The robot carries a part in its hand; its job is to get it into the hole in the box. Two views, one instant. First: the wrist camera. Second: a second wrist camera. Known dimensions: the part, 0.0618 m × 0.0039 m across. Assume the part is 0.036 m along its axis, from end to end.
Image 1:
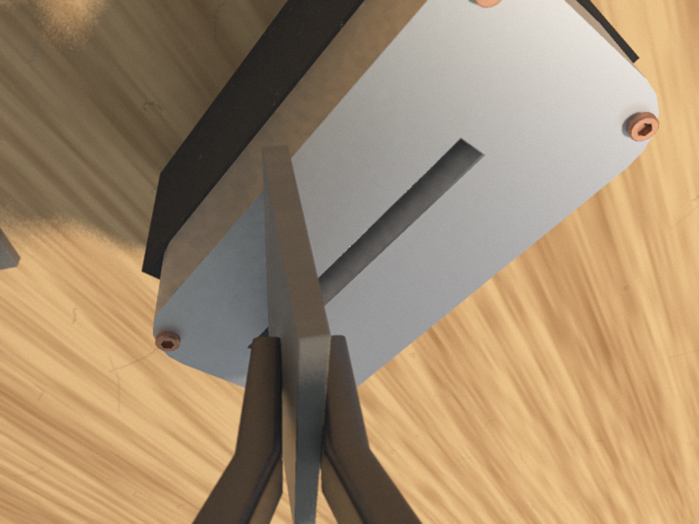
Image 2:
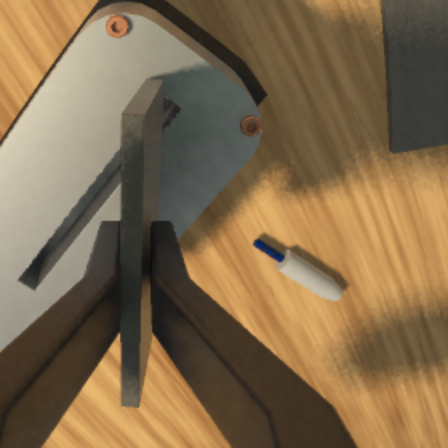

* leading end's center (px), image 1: (277, 276)
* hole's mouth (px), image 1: (353, 261)
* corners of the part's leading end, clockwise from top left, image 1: (261, 145), (287, 143), (287, 367), (269, 369)
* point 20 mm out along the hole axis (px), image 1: (364, 342)
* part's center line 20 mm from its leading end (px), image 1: (293, 367)
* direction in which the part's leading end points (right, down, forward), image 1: [-0.20, -0.74, 0.64]
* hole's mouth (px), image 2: (92, 201)
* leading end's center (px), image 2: (151, 207)
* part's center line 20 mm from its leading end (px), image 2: (141, 243)
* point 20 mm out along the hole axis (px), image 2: (84, 244)
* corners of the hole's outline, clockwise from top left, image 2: (162, 95), (181, 109), (35, 290), (18, 280)
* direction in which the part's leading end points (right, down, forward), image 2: [0.10, -0.37, 0.92]
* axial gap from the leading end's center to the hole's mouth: 3.3 mm
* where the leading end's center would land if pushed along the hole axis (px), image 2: (151, 201)
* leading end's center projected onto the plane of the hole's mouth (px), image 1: (276, 264)
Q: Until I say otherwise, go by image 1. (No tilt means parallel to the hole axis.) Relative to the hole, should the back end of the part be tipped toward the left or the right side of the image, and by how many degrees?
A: Toward the left side, 6 degrees
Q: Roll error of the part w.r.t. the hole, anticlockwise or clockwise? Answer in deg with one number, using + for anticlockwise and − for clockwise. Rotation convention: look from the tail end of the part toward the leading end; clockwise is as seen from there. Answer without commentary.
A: 36
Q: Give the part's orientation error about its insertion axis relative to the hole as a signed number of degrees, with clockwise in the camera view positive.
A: -36°
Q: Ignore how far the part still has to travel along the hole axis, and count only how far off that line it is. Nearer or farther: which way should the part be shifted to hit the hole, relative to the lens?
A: Farther
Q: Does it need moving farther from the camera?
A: Yes.
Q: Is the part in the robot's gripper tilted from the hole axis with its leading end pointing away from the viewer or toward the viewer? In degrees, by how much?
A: 6° toward
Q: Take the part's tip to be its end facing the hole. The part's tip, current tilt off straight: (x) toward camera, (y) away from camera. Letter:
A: x
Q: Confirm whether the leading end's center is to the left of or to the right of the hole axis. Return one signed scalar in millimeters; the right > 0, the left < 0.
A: -14.4
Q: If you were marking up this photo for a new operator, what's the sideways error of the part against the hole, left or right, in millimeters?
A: Left, 14.4 mm
